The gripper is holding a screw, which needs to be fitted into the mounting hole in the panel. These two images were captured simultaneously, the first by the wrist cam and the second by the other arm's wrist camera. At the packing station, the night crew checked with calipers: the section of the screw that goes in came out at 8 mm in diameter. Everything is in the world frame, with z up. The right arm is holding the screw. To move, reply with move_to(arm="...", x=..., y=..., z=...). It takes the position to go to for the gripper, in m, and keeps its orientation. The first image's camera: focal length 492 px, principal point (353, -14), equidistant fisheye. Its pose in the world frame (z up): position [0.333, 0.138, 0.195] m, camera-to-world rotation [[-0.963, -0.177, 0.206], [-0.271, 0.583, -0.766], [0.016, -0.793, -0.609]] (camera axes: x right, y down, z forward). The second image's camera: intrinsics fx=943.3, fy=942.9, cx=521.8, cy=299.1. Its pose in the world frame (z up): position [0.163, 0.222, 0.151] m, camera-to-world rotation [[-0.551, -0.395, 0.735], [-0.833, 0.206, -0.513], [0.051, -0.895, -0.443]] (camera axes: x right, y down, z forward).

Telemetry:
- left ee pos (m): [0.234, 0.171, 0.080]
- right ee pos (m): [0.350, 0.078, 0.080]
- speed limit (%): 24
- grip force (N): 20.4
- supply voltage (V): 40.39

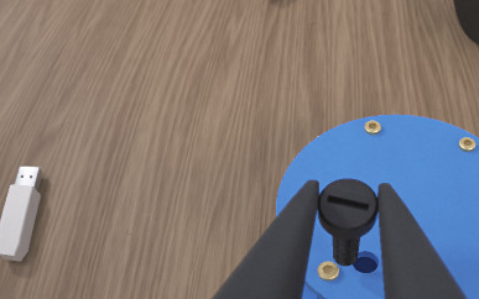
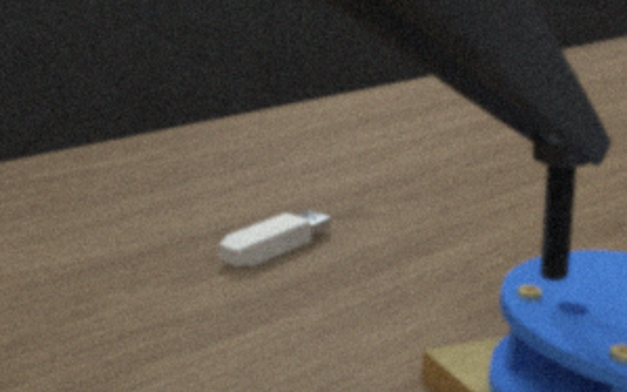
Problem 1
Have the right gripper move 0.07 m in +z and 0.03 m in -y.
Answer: move_to(arm="right", x=0.350, y=0.048, z=0.150)
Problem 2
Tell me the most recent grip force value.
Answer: 20.4 N
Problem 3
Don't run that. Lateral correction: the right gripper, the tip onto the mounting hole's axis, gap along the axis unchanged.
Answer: move_to(arm="right", x=0.344, y=0.075, z=0.080)
